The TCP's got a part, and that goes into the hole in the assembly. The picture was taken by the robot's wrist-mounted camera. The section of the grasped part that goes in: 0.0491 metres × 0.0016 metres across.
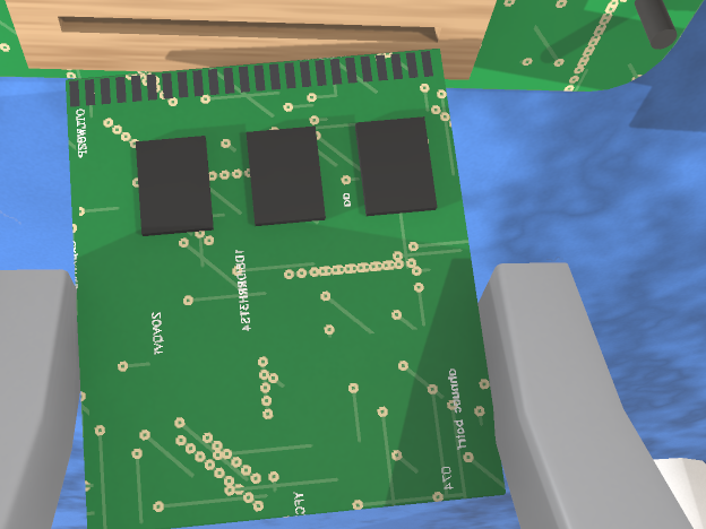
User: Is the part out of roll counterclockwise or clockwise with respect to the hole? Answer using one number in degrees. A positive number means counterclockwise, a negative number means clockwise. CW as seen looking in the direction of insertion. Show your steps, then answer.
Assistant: Across its leading end, its midline runs from (71, 81) to (434, 51)
Matched to the hole, that would run from (68, 76) to (432, 56)
So it's rolled about 3° counterclockwise
=> 3
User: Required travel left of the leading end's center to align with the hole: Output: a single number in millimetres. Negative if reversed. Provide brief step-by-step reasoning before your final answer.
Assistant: Leading end at (254, 66), hole at (251, 29)
Gap along the axis ≈ 4.0 mm
Pushed straight in, it lands at (254, 46)
Its miss has a component of 2.8 px right
Scale that way ≈ 7.54 px/mm
Offset = 2.8 / 7.54 = 0.4 mm
=> 0.4
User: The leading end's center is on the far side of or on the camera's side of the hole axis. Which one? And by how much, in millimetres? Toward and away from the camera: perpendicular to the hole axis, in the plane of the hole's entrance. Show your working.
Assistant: Leading end at (254, 66), hole at (251, 29)
Gap along the axis ≈ 4.0 mm
Pushed straight in, it lands at (254, 46)
Its miss has a component of 16.3 px away from the camera
Scale that way ≈ 6.51 px/mm
Offset = 16.3 / 6.51 = 2.5 mm
=> far side, 2.5 mm
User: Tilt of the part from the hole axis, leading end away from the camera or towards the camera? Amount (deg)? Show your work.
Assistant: If it were straight, the part would be seen about 40° from end-on
It's seen about 59° from end-on
Its back end leans 59 - 40 = 19° away from the camera, so its leading end points towards the camera
=> towards, 19 deg
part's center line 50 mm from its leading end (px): (291, 449)
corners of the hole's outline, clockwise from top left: (57, 16), (441, 27), (437, 42), (61, 31)
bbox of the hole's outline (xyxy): [57, 16, 441, 42]
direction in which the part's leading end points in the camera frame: [-0.10, -0.98, 0.16]
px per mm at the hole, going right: 7.6
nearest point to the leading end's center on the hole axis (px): (251, 50)
